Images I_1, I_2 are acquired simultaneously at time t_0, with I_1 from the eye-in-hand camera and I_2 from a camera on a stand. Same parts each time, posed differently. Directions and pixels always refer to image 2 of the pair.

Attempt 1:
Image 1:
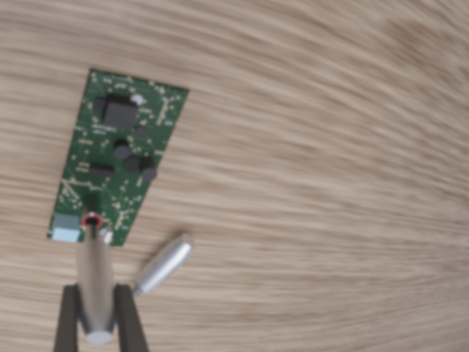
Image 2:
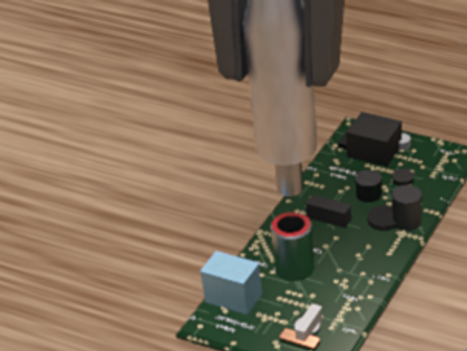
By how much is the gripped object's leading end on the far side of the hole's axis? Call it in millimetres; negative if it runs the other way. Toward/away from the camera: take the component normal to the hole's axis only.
+3
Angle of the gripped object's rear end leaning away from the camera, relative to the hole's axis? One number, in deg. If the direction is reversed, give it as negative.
0
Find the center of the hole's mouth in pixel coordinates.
(291, 224)
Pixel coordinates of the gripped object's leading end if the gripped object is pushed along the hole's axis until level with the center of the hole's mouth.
(292, 215)
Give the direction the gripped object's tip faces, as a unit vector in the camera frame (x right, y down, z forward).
[0.03, 0.70, 0.72]
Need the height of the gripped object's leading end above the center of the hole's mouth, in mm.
6

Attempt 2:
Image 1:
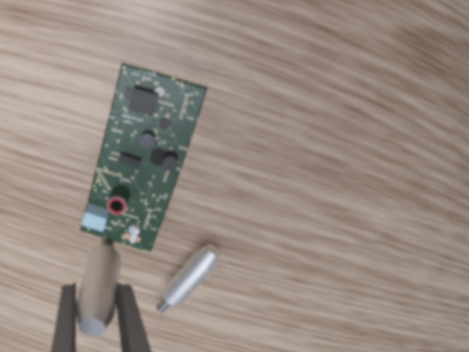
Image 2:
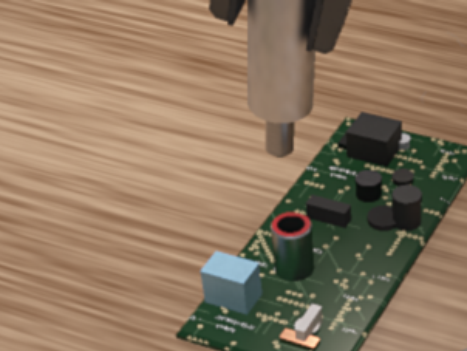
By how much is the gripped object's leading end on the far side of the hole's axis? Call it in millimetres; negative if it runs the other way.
-4
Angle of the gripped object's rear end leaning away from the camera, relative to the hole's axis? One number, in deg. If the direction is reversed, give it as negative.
-2
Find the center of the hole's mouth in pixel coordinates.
(291, 224)
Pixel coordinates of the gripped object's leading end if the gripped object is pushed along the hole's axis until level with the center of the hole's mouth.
(286, 237)
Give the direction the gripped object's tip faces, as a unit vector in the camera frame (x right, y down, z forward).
[-0.06, 0.68, 0.73]
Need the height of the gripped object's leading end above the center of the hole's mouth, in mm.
21
